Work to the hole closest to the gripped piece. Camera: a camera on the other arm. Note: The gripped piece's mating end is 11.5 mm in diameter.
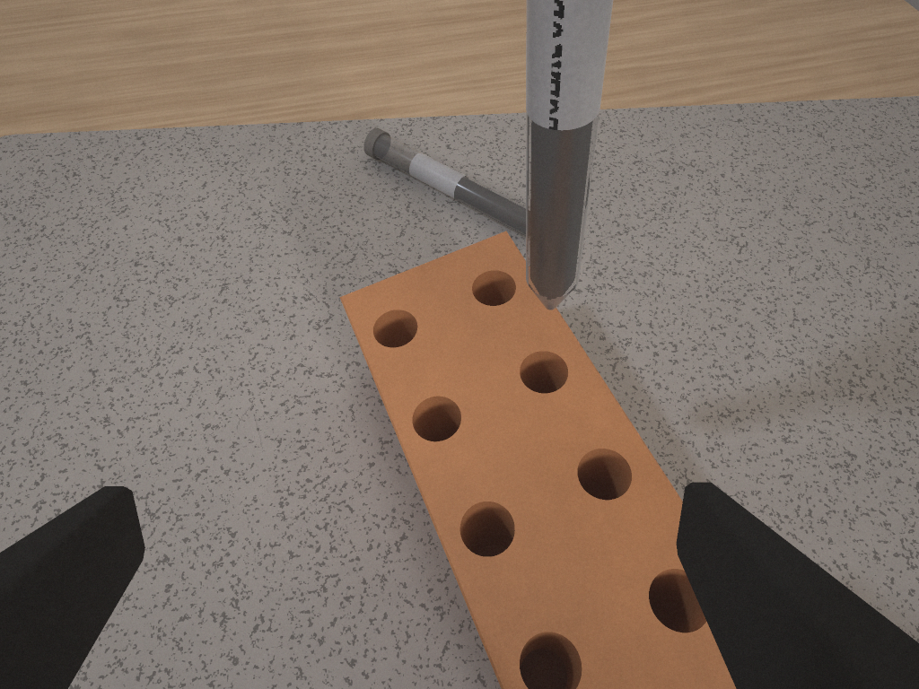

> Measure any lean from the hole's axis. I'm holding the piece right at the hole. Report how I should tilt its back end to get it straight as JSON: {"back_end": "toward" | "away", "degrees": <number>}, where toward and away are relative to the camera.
{"back_end": "toward", "degrees": 2}
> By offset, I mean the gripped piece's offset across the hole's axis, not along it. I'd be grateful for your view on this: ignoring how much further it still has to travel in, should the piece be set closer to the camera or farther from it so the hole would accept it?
farther
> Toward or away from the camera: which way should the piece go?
Away from the camera
